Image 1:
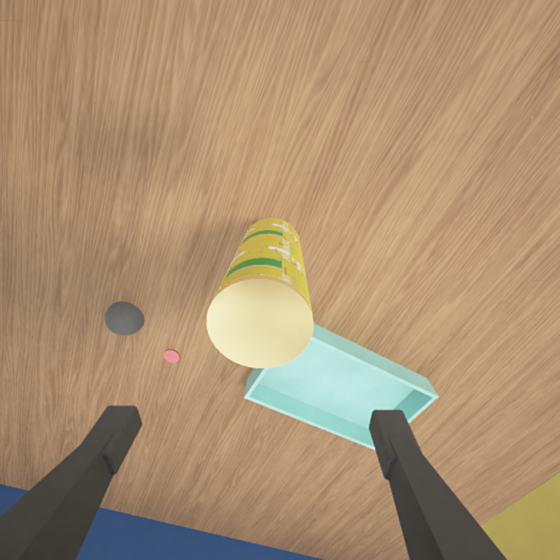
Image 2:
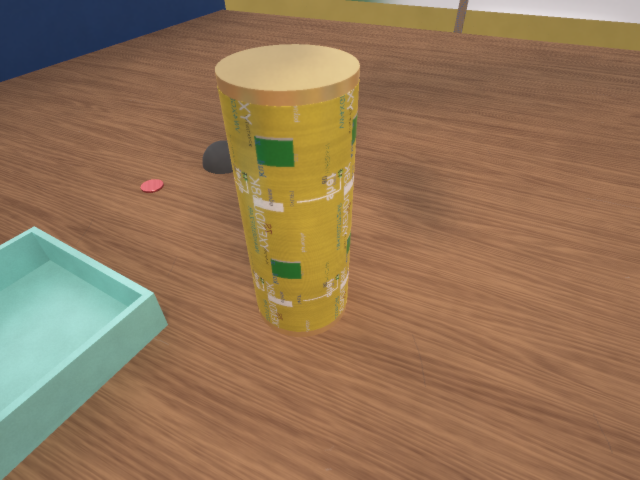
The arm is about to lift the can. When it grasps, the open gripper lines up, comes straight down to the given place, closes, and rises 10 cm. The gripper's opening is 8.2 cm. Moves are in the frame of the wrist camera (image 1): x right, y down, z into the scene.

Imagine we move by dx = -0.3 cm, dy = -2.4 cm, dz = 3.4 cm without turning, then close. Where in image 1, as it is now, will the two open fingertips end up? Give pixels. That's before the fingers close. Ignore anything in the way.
[171, 331] and [340, 333]

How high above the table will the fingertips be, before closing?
13.8 cm

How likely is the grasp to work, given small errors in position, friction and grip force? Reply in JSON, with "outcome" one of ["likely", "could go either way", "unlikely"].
{"outcome": "unlikely"}

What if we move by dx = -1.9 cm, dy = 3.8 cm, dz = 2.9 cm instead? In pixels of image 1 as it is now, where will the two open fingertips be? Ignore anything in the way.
[131, 466] and [307, 469]

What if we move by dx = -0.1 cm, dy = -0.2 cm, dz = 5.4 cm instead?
[188, 363] and [335, 365]

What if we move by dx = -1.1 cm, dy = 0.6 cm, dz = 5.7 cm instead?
[172, 375] and [316, 377]

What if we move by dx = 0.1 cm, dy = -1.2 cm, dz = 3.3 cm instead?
[177, 355] and [348, 357]

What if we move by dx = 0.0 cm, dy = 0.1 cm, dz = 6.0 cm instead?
[194, 364] and [334, 366]

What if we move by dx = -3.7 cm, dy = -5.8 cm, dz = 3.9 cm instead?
[107, 261] and [269, 263]

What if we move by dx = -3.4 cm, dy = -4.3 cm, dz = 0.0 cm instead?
[47, 297] and [275, 299]

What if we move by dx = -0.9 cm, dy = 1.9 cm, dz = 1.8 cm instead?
[142, 438] and [333, 442]
